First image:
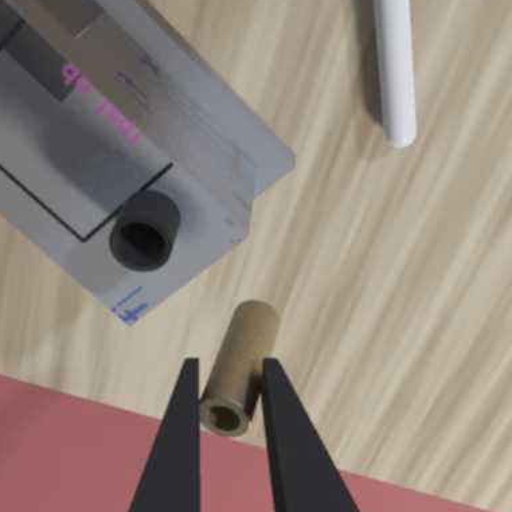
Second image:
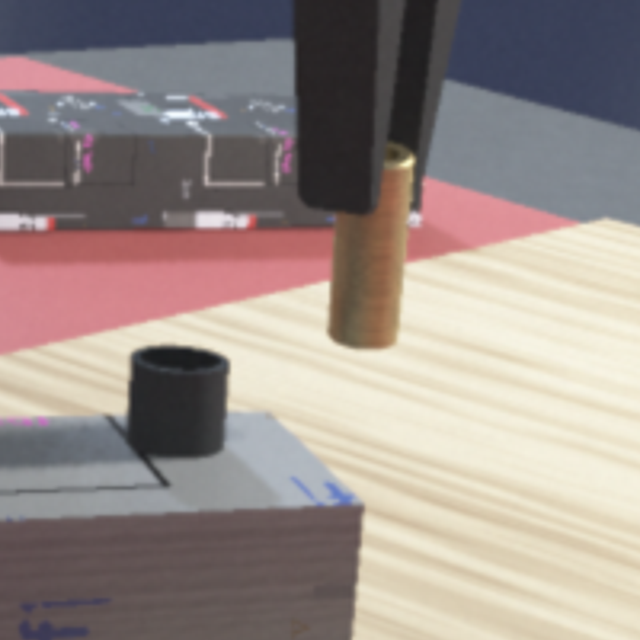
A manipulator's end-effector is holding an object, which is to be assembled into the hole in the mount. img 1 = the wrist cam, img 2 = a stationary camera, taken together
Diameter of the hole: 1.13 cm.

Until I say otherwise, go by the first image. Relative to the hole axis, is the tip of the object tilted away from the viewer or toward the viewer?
Toward
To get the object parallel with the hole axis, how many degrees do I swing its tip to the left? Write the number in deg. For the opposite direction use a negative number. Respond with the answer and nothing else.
8
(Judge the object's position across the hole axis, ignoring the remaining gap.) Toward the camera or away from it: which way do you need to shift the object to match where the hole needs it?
Toward
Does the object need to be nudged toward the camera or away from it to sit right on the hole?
Toward it
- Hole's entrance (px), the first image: (140, 245)
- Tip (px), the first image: (256, 319)
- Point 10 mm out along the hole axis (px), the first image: (130, 270)
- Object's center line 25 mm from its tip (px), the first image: (228, 403)
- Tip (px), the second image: (362, 335)
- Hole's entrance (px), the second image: (180, 358)
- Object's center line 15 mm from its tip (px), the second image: (370, 242)
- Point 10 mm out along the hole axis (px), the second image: (184, 289)
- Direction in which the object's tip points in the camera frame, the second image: [-0.13, 0.87, 0.47]
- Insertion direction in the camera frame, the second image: [-0.12, 0.94, 0.31]
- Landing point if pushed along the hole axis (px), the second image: (362, 342)
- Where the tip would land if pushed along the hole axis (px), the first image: (257, 316)
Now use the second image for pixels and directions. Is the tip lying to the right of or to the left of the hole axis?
Right
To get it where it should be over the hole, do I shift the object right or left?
left
